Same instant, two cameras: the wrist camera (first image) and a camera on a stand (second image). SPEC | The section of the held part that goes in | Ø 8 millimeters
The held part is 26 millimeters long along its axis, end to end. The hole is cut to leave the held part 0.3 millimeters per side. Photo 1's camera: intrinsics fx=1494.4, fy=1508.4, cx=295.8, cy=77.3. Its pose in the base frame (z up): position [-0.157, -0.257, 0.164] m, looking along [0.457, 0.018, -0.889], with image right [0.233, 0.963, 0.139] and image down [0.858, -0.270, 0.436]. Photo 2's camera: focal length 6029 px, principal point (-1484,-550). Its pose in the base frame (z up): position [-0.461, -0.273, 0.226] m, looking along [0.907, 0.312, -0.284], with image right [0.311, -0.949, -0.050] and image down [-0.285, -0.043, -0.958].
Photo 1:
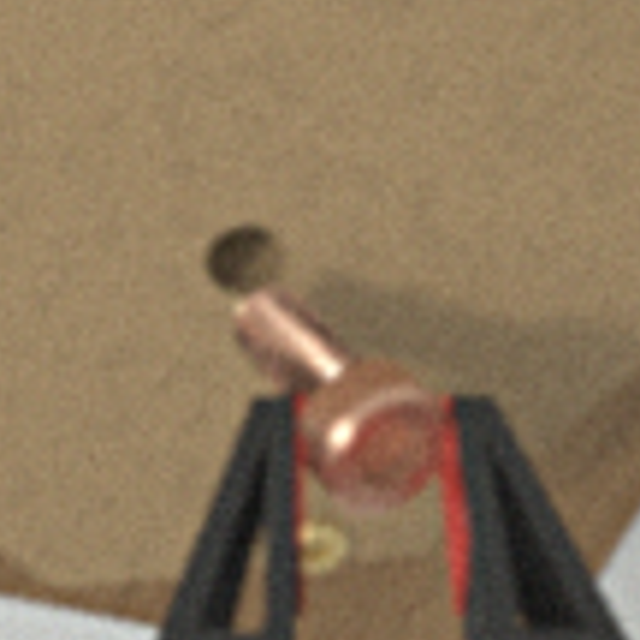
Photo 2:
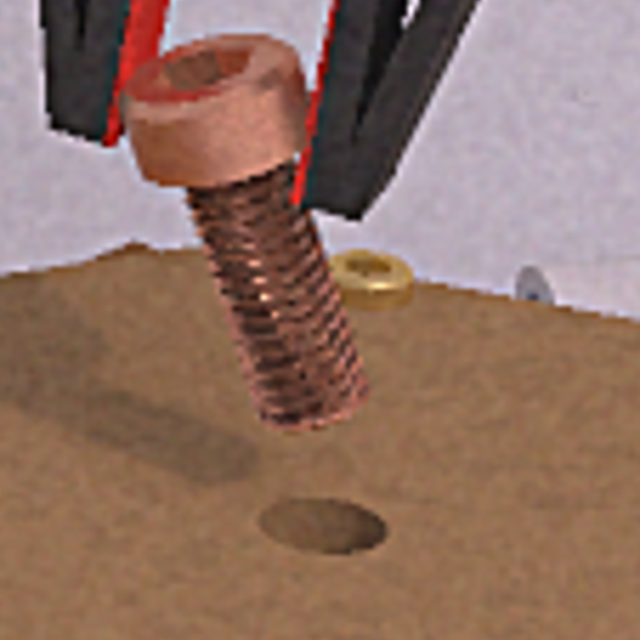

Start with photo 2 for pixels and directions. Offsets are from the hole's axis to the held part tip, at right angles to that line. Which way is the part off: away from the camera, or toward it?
away
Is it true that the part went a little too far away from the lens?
Yes
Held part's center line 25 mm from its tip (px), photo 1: (388,452)
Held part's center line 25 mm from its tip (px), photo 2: (206,77)
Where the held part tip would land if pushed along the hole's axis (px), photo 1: (259,277)
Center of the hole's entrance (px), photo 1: (245,260)
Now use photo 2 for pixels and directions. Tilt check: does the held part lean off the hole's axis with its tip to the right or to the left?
Right
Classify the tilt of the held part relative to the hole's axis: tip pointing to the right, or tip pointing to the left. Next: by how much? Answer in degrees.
Right, 18.2 degrees
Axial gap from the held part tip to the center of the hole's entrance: 7.7 mm
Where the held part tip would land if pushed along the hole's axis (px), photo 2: (311,508)
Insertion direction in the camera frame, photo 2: [0.05, 0.96, 0.28]
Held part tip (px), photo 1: (268,319)
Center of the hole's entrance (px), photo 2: (322,525)
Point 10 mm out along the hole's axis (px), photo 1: (256,316)
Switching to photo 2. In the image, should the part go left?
No
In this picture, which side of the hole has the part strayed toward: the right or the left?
It has strayed toward the left.
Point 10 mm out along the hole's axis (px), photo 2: (328,391)
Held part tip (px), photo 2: (314,406)
